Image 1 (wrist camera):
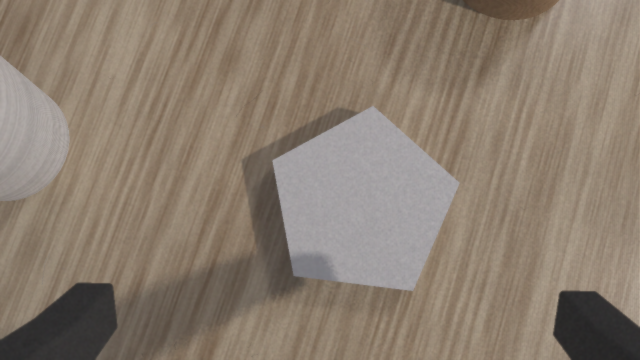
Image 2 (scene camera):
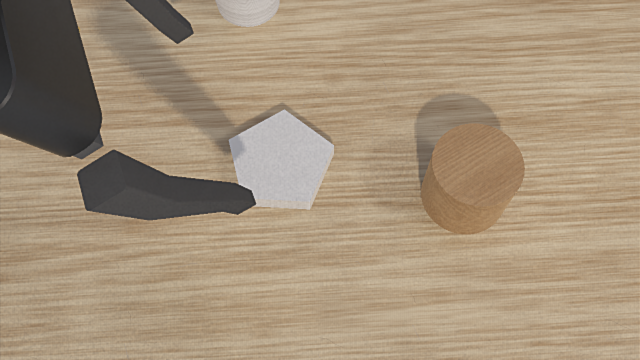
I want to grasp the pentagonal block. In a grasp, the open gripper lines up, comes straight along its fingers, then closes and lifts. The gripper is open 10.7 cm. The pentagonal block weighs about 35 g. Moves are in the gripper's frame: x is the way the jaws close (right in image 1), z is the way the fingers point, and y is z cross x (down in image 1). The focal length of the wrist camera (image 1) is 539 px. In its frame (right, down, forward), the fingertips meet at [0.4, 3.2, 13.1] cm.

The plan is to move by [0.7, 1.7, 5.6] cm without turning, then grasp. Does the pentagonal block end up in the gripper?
No

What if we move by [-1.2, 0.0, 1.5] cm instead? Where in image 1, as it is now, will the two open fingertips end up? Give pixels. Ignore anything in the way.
[93, 277] and [488, 283]

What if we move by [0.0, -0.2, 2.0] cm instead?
[141, 263] and [527, 269]
